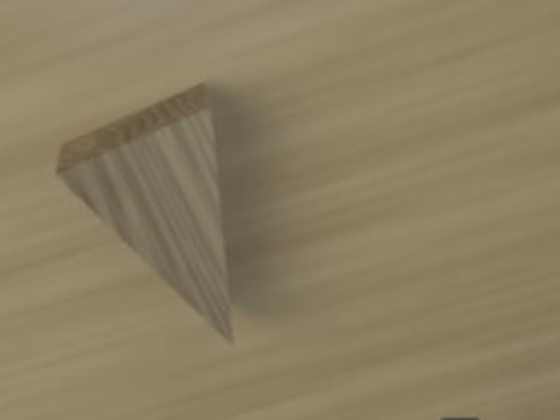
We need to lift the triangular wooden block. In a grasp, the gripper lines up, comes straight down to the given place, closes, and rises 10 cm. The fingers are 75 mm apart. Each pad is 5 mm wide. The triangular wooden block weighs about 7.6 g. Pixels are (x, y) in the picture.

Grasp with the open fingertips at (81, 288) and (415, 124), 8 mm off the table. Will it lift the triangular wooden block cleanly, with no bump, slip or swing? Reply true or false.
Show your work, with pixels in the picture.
Way in: clear.
The fingers overlap it by 8 mm from their tips.
Width at the pads: 15 mm
Once gripped, the pads press on it about 20° from head-on.
Weight: about 7.6 g
Center of mass: (166, 197), 10 mm horizontally from the middle of where it's gripped
The pads can hold that.
Answer: true
